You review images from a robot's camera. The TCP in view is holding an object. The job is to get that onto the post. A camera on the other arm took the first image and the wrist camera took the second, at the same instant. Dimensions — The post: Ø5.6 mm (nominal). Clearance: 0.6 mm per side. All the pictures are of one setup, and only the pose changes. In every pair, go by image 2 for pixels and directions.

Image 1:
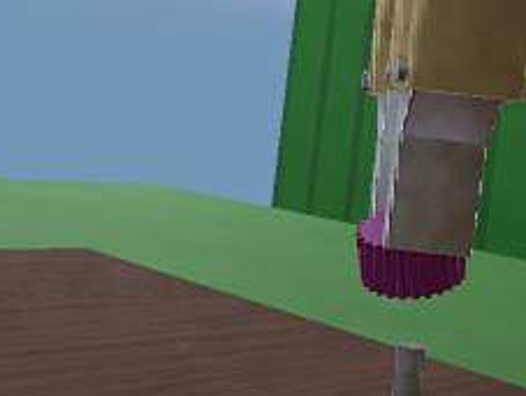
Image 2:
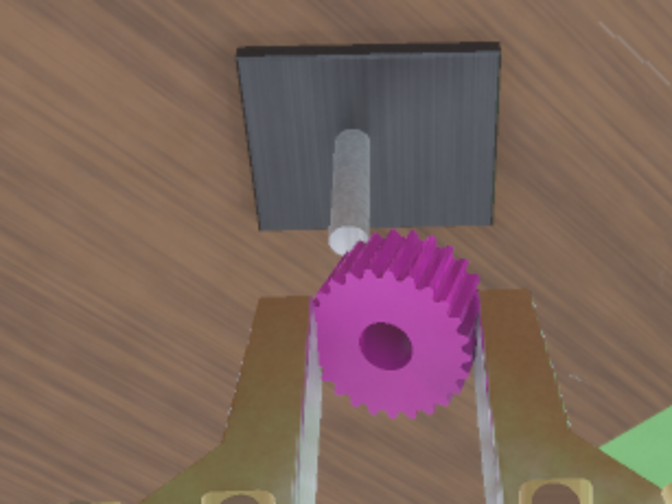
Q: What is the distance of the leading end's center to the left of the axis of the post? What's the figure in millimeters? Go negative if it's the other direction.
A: -8.1
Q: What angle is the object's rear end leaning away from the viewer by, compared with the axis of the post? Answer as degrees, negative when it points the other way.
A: -14
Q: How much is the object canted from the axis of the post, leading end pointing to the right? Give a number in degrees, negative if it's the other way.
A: 17
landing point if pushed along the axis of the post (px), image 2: (407, 239)

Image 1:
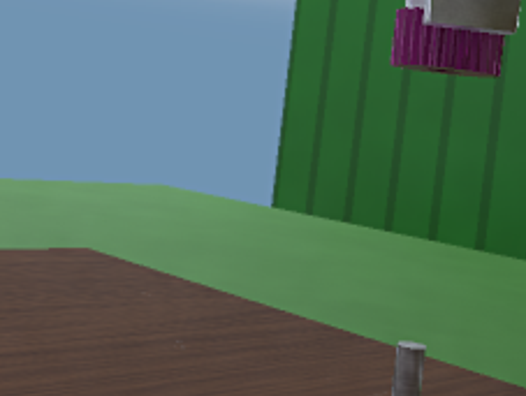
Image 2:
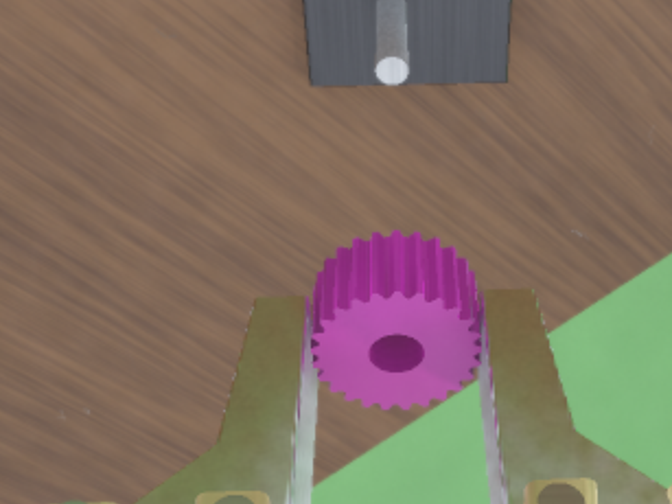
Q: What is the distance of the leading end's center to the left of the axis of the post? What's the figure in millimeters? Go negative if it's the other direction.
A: 0.0
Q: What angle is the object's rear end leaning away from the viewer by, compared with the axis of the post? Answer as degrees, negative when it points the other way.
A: 0
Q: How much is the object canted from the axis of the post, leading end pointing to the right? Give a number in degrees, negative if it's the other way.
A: 0
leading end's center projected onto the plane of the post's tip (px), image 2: (392, 71)

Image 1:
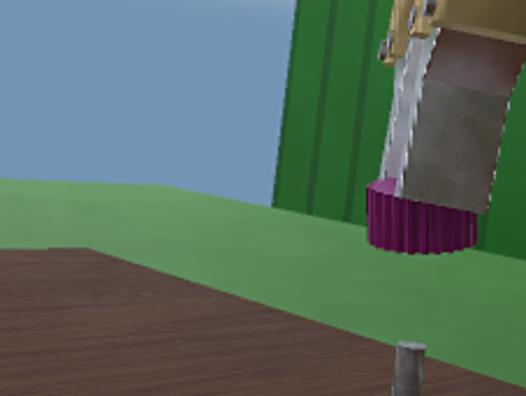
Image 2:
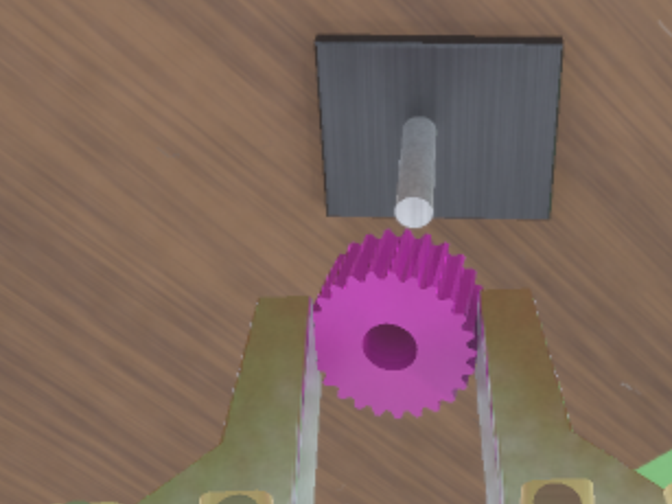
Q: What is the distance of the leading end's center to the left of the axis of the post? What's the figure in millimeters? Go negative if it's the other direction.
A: 0.4
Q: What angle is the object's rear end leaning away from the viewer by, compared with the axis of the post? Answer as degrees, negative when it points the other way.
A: -8
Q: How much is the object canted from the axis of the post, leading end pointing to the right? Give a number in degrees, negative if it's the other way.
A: 8
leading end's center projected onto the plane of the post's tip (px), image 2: (411, 209)
